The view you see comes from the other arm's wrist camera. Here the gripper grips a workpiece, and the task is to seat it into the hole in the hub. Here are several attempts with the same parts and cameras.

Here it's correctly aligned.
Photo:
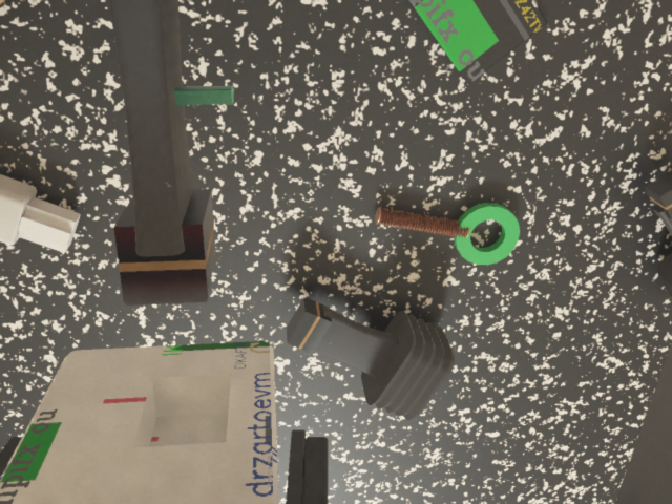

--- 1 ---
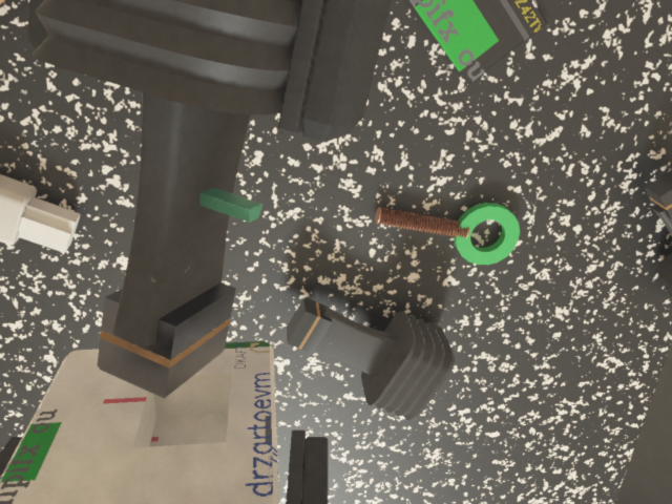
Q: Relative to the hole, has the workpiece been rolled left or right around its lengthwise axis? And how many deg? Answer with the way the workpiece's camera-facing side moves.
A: left, 27°

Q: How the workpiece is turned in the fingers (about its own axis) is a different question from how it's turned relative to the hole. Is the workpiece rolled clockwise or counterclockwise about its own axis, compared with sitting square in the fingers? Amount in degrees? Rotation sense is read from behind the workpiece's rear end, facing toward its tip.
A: clockwise, 1°

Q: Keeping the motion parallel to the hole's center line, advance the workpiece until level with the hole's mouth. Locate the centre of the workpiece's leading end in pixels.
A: (170, 421)

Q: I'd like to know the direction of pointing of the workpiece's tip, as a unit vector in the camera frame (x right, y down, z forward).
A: [-0.21, 0.92, 0.34]

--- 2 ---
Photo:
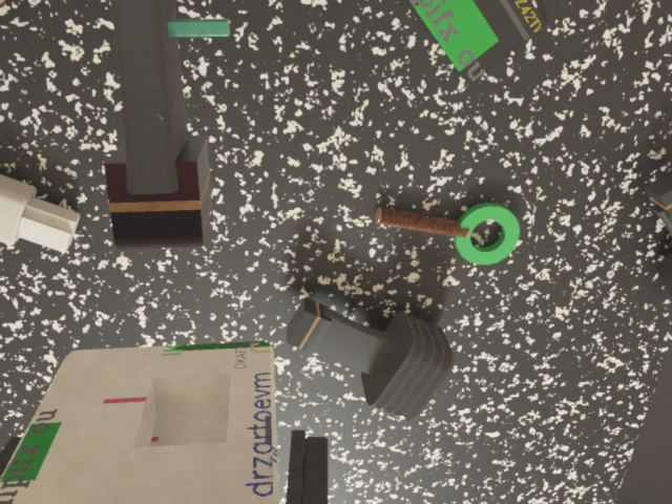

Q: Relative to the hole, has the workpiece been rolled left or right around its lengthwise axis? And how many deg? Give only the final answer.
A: 0°

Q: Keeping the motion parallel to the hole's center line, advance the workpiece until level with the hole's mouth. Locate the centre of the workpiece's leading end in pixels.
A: (185, 411)

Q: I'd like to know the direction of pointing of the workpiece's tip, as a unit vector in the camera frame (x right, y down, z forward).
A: [0.00, 0.93, 0.36]

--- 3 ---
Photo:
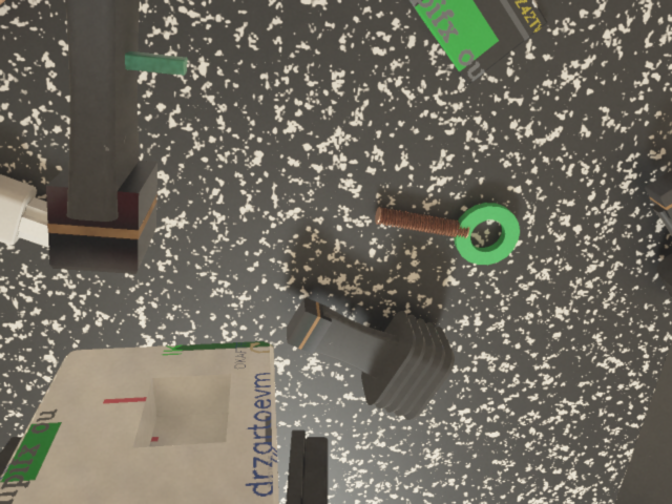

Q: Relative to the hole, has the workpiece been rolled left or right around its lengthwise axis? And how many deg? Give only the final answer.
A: 0°

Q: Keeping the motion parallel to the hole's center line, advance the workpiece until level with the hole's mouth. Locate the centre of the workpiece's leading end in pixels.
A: (129, 409)

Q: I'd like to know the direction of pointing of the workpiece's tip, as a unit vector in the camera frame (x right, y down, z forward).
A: [-0.12, 0.93, 0.36]

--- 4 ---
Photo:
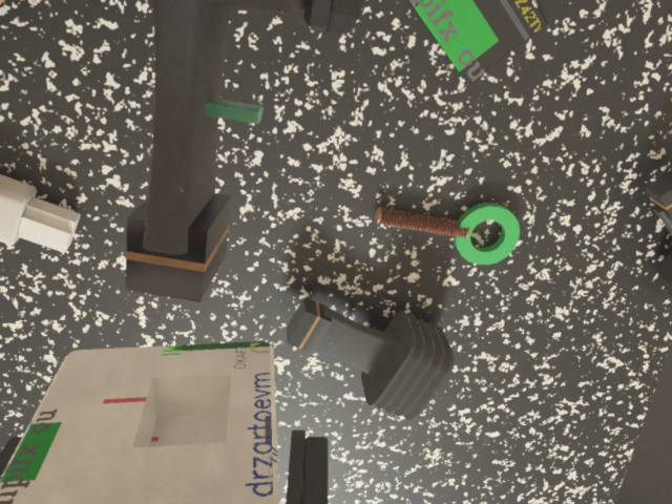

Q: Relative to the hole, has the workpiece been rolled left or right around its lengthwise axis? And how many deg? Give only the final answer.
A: left, 9°

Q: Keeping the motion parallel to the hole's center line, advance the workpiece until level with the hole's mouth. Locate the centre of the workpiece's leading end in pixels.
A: (189, 387)

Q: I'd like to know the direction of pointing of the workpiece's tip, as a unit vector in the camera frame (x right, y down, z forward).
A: [-0.15, 0.91, 0.38]

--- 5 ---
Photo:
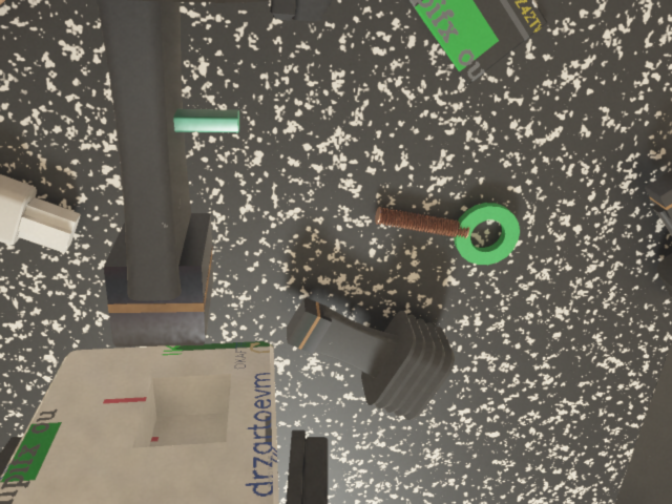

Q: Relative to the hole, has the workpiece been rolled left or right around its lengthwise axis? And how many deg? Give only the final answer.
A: 0°

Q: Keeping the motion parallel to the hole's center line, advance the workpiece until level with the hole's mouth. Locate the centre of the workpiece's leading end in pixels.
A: (181, 440)

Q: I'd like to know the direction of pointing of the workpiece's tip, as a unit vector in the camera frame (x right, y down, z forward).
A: [-0.04, 0.90, 0.43]

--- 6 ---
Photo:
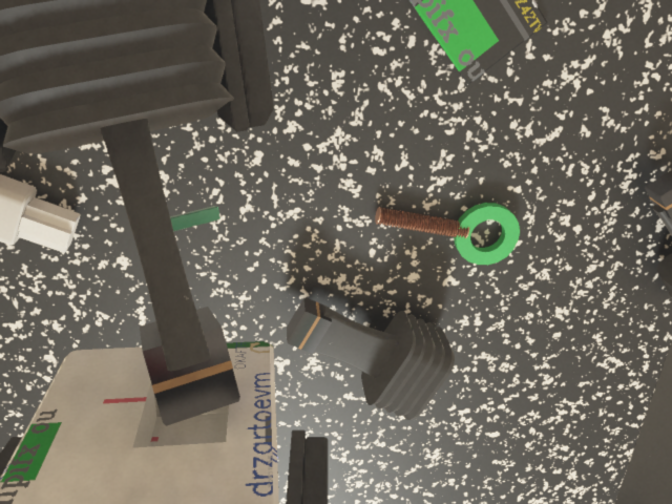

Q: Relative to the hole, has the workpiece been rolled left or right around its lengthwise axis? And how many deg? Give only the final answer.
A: right, 14°

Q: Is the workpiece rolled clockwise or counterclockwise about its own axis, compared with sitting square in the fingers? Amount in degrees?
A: 0°

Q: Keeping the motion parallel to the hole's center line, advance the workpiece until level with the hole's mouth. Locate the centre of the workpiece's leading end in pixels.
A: (199, 417)

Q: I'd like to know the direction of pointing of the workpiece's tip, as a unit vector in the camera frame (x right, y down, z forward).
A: [0.22, 0.96, 0.17]

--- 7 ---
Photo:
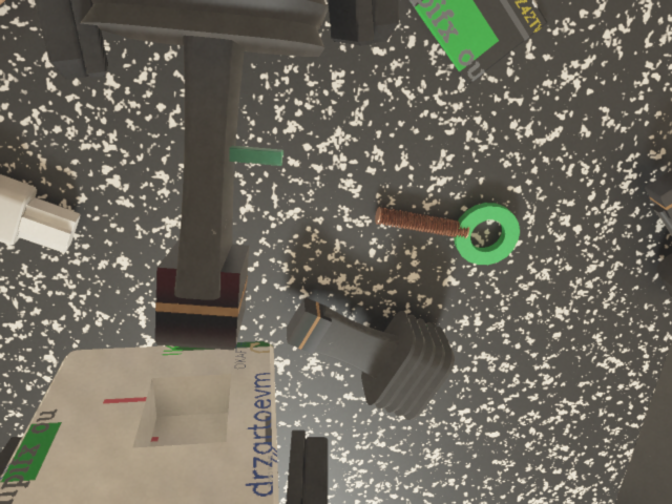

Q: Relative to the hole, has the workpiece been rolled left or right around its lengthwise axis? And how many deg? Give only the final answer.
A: left, 3°

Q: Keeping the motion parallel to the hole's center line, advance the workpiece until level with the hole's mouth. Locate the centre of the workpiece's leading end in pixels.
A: (209, 406)

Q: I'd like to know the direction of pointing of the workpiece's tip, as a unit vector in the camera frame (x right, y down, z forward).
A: [-0.09, 0.97, 0.23]
